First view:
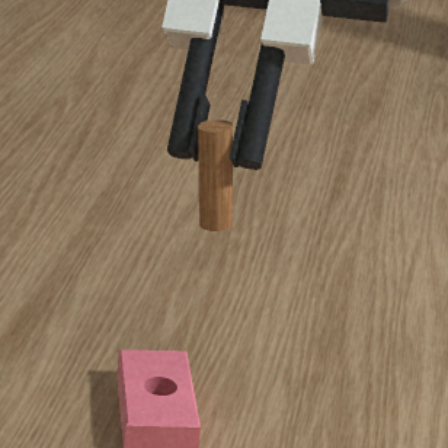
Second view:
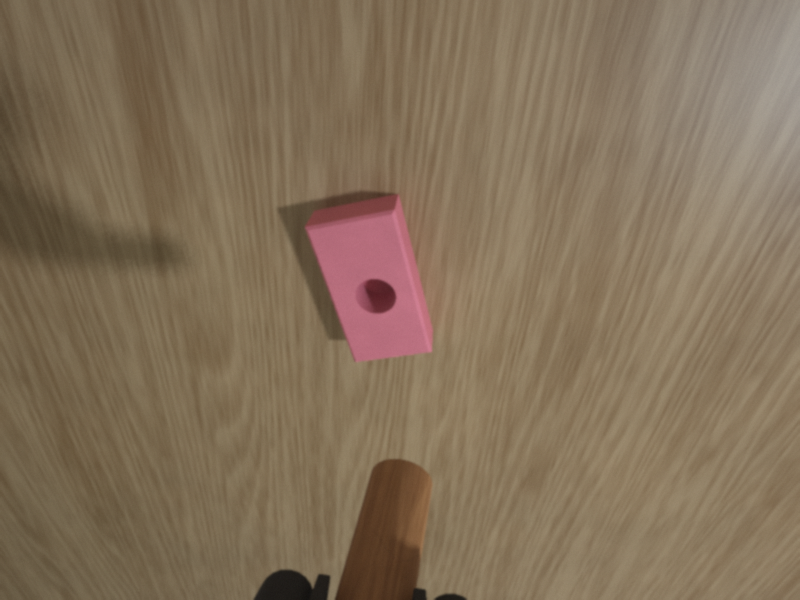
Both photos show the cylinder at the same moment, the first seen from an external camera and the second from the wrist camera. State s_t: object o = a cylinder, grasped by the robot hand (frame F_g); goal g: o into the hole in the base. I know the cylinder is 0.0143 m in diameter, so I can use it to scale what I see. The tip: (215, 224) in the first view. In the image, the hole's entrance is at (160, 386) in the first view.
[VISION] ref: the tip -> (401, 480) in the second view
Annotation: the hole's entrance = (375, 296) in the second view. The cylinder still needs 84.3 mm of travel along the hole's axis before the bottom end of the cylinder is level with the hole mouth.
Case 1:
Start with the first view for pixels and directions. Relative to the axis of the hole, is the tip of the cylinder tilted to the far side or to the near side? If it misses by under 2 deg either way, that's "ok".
ok
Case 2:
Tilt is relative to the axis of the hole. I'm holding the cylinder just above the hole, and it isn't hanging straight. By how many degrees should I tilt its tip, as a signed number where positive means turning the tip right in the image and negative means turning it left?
-5.9°
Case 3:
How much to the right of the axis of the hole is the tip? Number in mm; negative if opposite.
17.2
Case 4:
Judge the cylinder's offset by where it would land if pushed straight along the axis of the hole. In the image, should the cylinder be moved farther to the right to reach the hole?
No
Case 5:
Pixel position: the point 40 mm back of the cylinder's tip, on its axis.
(215, 136)
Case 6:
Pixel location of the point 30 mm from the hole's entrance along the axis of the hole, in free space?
(165, 331)
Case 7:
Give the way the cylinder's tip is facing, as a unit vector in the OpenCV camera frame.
[0.09, 0.87, 0.48]
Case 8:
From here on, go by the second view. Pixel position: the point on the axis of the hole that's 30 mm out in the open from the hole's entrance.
(364, 345)
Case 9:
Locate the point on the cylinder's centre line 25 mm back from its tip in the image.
(376, 592)
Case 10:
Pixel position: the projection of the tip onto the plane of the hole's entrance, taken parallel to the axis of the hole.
(420, 287)
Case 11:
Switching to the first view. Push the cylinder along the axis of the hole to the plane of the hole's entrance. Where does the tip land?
(198, 386)
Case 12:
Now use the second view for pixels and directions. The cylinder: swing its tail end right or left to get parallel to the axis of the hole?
Right
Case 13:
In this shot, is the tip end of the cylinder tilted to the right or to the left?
It's tilted to the right.
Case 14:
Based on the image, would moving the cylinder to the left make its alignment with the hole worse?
No
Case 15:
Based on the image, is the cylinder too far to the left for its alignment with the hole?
No
